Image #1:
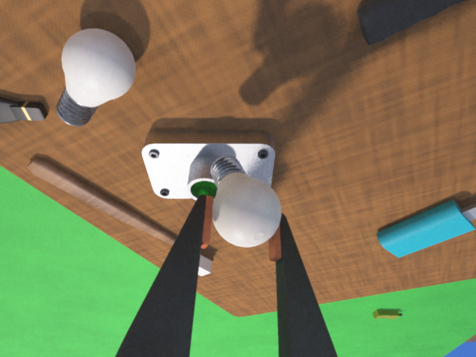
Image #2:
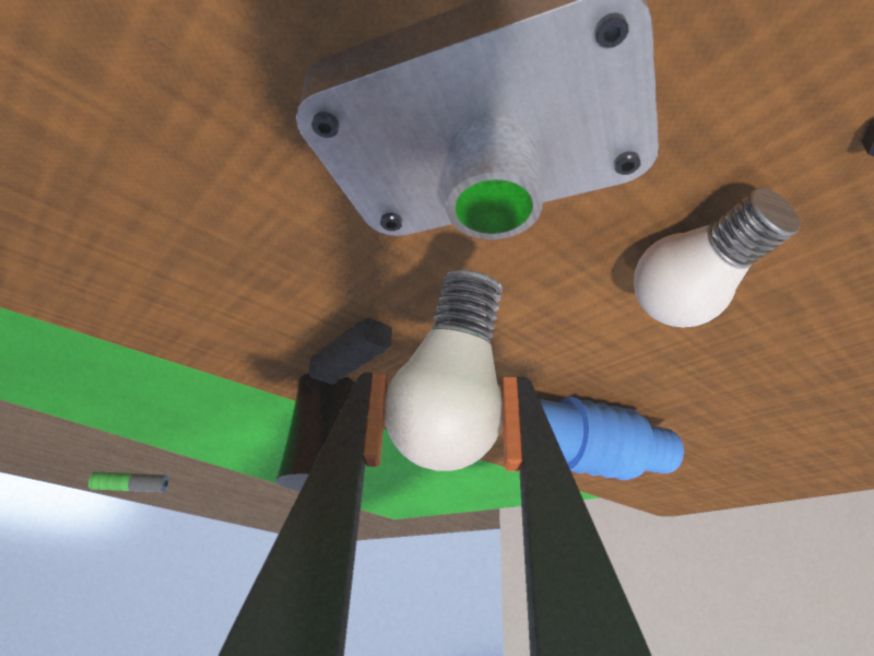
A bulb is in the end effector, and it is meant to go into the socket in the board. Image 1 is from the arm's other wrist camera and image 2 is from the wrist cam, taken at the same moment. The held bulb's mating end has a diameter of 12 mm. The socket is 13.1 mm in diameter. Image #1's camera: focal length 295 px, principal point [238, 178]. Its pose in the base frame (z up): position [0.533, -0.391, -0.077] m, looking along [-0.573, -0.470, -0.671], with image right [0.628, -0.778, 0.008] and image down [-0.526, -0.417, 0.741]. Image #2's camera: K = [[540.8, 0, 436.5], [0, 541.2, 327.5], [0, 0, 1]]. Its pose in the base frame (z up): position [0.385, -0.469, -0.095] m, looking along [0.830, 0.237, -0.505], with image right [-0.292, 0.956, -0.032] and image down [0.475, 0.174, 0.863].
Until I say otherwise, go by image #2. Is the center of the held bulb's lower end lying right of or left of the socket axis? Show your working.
Leading end at [474, 281], socket at [493, 208]
Gap along the axis ≈ 2.0 mm
Pushed straight in, it lands at [474, 273]
Its miss has a component of 20.4 px left
Scale that way ≈ 5.48 px/mm
Offset = 20.4 / 5.48 = 3.7 mm
Answer: left
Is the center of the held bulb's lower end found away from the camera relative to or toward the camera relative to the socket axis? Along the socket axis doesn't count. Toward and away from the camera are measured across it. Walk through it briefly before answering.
Image #2: leading end at [474, 281], socket at [493, 208]
Image #1: leading end at [225, 167], socket at [205, 190]
Let g be the gap along the axis, d the offset away from image #2's camera, and s the offset to the right in image #2
s ≈ -3.7 mm
In image #2 it looks 13.8 mm out along the axis: 0.73 g + 0.68 d + 0.02 s = 13.8
In image #1 it looks -9.5 mm out along the axis: 0.77 g - 0.63 d - 0.1 s = -9.5
Solving: g = 2.1 mm, d = 18.2 mm
Answer: away
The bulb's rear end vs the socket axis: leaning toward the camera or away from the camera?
away
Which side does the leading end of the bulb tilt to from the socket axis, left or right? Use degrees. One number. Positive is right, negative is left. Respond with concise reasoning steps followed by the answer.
Leading end at [474, 281]
30 mm back along its center line: [438, 432]
If it were straight, that would be at [474, 427]
The difference has a component of 38.9 px left
At about 5.7 px/mm, that's 38.9 / 5.7 = 6.8 mm
Its rear end leans asin(6.8 / 30) = 13° that way, so its leading end points right
Answer: 13
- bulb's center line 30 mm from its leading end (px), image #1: [251, 221]
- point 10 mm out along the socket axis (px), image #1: [203, 209]
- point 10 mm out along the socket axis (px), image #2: [495, 255]
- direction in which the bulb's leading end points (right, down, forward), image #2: [0.24, -0.94, 0.24]
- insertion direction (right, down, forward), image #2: [0.03, -0.86, 0.50]
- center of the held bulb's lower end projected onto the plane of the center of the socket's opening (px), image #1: [225, 163]
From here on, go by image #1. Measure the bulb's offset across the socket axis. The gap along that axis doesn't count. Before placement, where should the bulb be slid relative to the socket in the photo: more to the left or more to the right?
It should be slid more to the left.
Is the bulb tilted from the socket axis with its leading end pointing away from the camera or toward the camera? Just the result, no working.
away
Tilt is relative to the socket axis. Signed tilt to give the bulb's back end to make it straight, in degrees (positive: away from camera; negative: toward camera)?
+12°
